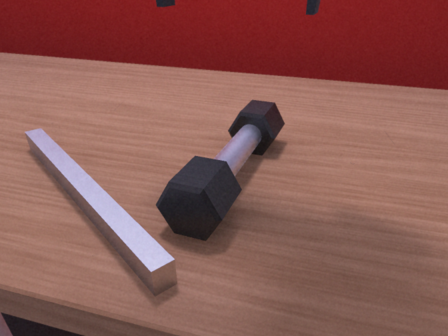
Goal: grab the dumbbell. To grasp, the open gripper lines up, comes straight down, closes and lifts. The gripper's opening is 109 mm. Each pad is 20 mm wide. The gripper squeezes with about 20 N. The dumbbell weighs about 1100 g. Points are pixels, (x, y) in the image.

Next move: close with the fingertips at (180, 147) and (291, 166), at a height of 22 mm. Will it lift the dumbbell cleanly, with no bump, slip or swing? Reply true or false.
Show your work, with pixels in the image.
Way in: clear.
The fingers overlap it by 13 mm from their tips.
Width at the pads: 23 mm
Once gripped, the pads press on it head-on.
Weight: about 1100 g
Center of mass: (233, 155), 0 mm horizontally from the middle of where it's gripped
The pads can hold that.
Answer: true
